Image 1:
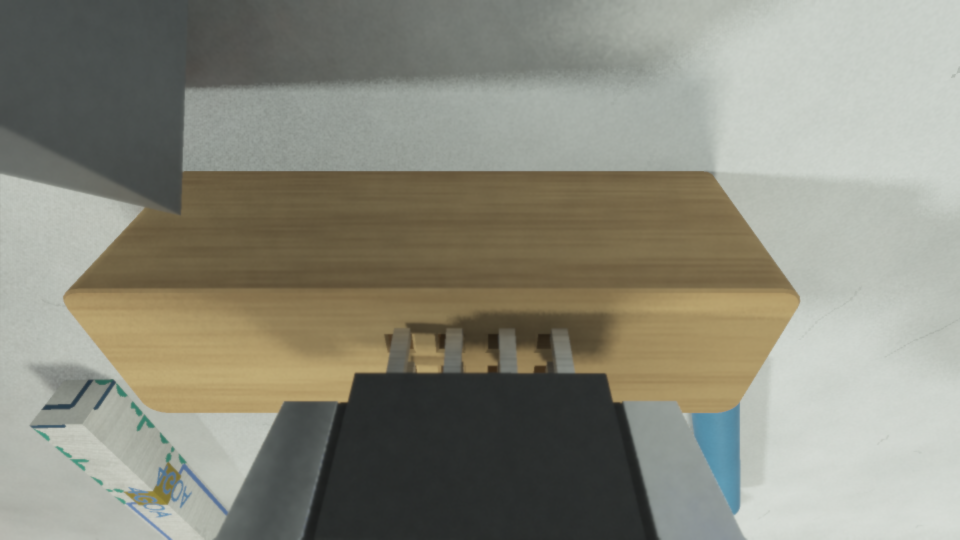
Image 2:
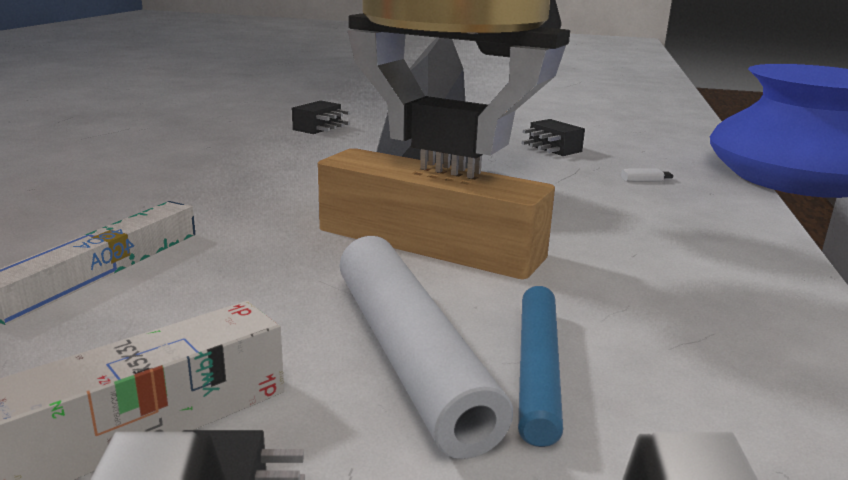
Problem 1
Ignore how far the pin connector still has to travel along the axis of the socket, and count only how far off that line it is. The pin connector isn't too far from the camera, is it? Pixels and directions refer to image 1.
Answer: No, it isn't.
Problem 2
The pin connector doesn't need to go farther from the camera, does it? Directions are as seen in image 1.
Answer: Yes, it does.
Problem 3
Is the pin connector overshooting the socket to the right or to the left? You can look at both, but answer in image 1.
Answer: right
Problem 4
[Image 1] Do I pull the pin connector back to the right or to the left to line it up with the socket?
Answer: left
